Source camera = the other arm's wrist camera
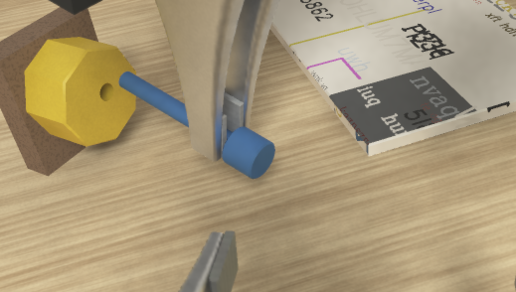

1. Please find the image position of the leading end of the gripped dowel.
(124, 78)
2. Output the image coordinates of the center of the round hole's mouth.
(106, 92)
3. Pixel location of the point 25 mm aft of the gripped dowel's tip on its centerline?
(186, 115)
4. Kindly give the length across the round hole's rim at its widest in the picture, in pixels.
18
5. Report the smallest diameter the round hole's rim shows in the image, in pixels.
13
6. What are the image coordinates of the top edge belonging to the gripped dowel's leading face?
(128, 70)
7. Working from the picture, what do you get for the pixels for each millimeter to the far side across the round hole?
2.4
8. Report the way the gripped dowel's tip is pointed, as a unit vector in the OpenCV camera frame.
[-0.81, -0.50, 0.30]
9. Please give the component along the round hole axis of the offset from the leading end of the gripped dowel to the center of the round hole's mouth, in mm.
5.4
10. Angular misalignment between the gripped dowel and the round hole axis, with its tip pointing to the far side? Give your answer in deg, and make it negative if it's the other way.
-5
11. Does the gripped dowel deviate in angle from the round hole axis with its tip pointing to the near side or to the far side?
near side
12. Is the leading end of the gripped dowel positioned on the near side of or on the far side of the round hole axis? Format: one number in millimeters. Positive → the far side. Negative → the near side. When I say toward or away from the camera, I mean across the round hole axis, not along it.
0.2
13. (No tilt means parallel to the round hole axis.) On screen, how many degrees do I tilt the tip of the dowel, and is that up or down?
13°, down
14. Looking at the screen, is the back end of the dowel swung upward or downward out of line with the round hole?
downward
